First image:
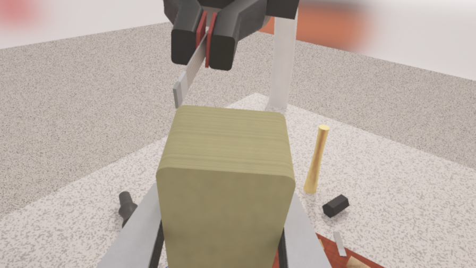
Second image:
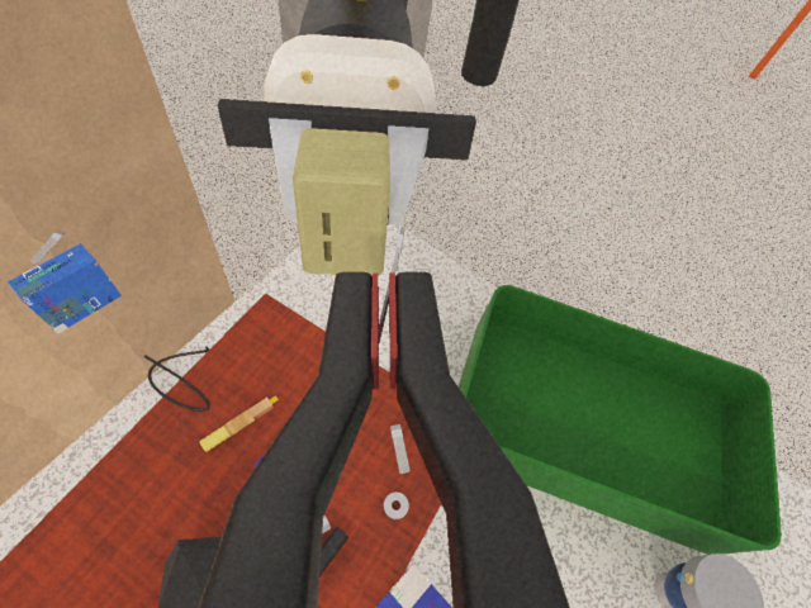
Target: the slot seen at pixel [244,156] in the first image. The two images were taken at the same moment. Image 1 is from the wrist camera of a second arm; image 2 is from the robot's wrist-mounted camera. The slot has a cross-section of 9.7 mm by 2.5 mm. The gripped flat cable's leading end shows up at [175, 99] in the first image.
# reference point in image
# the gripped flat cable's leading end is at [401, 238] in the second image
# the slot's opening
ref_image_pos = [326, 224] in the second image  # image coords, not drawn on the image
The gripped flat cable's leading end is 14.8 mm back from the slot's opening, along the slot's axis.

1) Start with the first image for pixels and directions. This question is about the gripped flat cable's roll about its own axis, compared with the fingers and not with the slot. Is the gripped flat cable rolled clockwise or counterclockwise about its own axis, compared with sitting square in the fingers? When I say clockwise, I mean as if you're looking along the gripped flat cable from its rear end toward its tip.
Clockwise
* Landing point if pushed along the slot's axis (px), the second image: [400, 206]
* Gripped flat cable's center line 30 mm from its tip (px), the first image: [202, 51]
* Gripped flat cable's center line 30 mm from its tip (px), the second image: [385, 306]
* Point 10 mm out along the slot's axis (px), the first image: [245, 135]
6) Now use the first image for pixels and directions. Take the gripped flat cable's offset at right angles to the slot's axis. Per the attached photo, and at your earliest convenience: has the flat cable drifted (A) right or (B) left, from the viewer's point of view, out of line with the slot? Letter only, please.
B
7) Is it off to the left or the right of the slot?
left
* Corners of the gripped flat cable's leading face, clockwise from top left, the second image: [401, 226], [405, 227], [401, 250], [398, 249]
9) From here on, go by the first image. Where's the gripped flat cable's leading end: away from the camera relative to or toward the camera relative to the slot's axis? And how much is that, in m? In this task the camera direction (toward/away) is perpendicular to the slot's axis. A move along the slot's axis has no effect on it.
Toward, 0.0066 m
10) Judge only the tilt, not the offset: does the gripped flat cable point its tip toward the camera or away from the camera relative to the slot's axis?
Away
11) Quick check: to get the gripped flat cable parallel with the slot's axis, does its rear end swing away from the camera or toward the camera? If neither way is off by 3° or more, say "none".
Away
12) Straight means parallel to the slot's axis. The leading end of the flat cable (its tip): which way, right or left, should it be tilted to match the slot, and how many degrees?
Right, 9°
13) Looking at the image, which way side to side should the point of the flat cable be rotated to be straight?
Right
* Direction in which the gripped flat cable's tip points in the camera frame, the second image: [0.13, -0.68, 0.72]
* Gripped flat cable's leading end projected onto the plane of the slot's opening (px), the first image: [166, 127]
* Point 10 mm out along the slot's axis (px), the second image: [324, 246]
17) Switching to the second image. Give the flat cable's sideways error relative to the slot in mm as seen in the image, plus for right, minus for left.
+23.4 mm
